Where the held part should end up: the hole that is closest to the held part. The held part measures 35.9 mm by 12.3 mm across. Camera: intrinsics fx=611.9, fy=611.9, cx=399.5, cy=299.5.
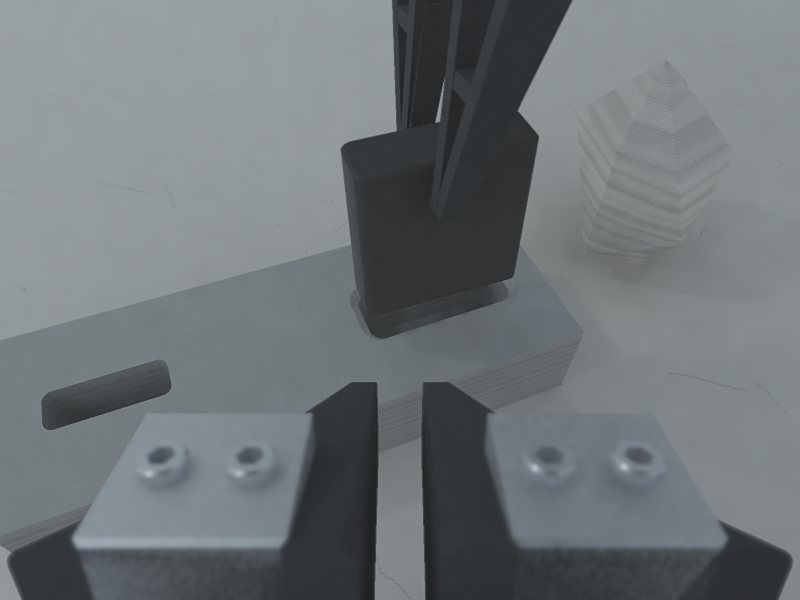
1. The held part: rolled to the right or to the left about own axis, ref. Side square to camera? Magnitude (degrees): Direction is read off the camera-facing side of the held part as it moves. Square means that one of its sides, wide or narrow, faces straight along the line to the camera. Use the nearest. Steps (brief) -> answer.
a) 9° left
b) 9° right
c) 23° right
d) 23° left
Across its leading end, its midline runs from [363, 299] to [503, 260]
Square to the camera, that would run from [360, 276] to [511, 282]
So it's rolled about 23° to the right
So: c
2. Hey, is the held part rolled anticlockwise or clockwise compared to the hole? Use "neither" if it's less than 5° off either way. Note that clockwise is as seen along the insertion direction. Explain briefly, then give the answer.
Across its leading end, its midline runs from [363, 299] to [503, 260]
Matched to the hole, that would run from [364, 302] to [502, 258]
So it's rolled about 3° clockwise
So: neither
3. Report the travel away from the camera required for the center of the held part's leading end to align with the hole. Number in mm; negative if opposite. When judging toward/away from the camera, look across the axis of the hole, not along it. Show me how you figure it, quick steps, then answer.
Leading end at [435, 279], hole at [435, 293]
Gap along the axis ≈ 10.3 mm
Pushed straight in, it lands at [432, 307]
Its miss has a component of 14.1 px nearer to the camera
Scale that way ≈ 3.15 px/mm
Offset = 14.1 / 3.15 = 4.5 mm
So: 4.5
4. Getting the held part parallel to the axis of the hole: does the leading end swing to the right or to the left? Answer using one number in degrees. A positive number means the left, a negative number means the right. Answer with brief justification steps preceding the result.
Leading end at [435, 279]
10 mm back along its center line: [436, 248]
If it were straight, that would be at [438, 249]
The difference has a component of 2.2 px to the left
At about 4.59 px/mm, that's 2.2 / 4.59 = 0.5 mm
Its rear end leans asin(0.5 / 10) = 3° that way, so its leading end points to the right
So: 3
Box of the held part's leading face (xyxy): [356, 245, 514, 317]
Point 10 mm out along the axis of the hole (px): [438, 266]
